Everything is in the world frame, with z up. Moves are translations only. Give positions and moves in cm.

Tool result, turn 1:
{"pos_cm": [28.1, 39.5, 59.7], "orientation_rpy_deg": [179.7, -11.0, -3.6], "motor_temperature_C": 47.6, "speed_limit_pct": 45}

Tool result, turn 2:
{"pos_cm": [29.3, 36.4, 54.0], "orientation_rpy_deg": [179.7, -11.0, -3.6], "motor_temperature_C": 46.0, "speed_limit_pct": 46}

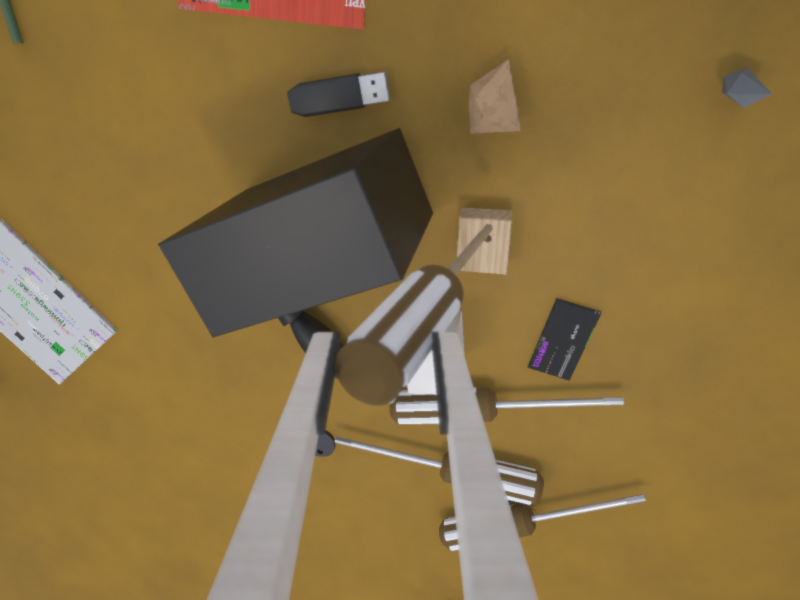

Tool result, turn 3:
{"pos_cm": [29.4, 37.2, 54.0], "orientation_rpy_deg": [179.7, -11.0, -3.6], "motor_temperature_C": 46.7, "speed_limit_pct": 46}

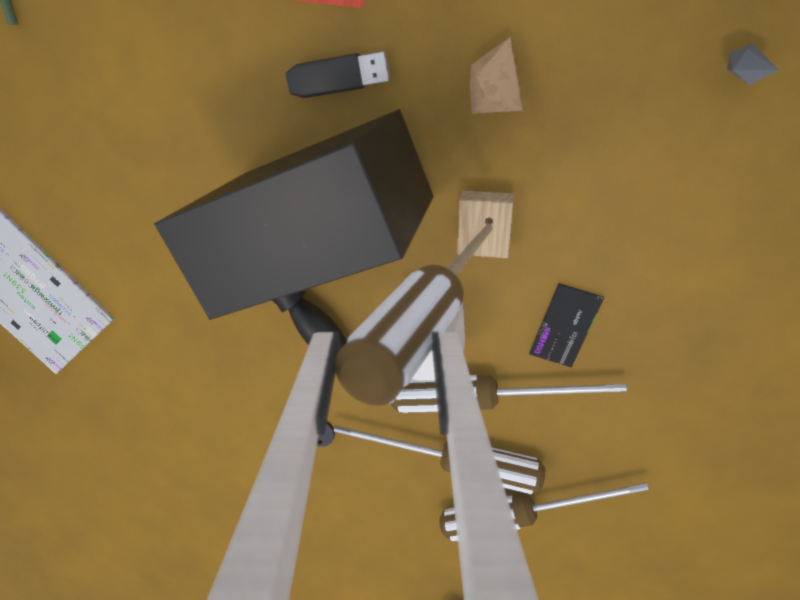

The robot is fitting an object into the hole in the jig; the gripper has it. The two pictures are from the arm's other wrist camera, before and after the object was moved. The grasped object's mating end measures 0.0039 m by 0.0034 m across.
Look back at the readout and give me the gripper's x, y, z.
[29.4, 37.2, 54.0]

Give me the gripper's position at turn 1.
[28.1, 39.5, 59.7]

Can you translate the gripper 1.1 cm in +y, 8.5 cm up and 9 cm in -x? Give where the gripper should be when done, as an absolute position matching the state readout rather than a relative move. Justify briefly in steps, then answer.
Now at [29.4, 37.2, 54.0]
Move by [-9.0, 1.1, 8.5]
x: 29.4 - 9.0 = 20.4
y: 37.2 + 1.1 = 38.3
z: 54.0 + 8.5 = 62.5
=> [20.4, 38.3, 62.5]
